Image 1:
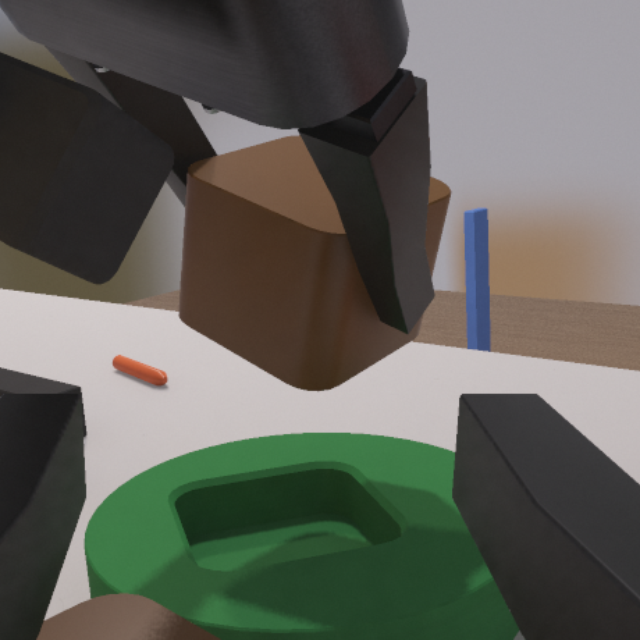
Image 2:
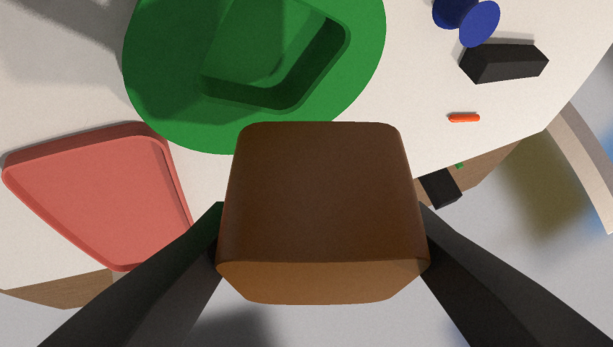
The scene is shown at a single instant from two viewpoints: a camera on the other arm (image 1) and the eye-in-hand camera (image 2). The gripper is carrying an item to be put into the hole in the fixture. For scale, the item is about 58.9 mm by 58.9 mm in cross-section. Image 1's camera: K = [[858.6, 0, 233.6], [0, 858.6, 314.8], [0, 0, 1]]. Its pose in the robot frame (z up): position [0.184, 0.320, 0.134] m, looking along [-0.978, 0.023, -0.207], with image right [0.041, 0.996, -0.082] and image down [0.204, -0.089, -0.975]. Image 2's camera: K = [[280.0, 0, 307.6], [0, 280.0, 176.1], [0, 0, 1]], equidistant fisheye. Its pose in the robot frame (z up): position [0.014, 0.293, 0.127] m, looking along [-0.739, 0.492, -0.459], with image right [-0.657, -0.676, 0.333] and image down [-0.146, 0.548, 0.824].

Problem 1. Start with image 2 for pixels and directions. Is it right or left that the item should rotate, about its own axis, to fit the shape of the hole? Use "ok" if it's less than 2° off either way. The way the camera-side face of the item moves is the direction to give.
Right
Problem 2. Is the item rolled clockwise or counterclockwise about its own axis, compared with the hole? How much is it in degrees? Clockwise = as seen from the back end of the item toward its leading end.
35° counterclockwise
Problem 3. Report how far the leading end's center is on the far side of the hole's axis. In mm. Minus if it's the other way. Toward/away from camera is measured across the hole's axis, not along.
18.7
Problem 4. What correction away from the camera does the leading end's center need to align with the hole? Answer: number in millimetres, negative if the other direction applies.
-18.7
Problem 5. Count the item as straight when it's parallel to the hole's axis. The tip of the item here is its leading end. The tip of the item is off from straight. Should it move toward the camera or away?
toward
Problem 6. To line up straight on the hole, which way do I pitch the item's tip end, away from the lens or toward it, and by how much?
Toward the lens, 12°
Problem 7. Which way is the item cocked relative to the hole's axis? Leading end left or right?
Right
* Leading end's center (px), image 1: [299, 321]
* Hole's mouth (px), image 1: [281, 508]
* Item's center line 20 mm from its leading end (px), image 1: [308, 263]
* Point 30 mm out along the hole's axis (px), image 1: [273, 414]
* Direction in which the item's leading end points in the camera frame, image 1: [-0.09, 0.86, 0.50]
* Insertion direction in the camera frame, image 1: [0.08, 0.97, 0.21]
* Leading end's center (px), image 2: [318, 174]
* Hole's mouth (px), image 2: [273, 60]
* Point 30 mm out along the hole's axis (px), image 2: [292, 103]
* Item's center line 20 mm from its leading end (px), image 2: [319, 218]
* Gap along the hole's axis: 53.8 mm
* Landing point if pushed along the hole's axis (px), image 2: [281, 88]
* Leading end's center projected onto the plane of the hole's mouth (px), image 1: [310, 485]
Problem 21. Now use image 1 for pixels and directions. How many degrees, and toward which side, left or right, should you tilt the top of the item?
10 degrees, left
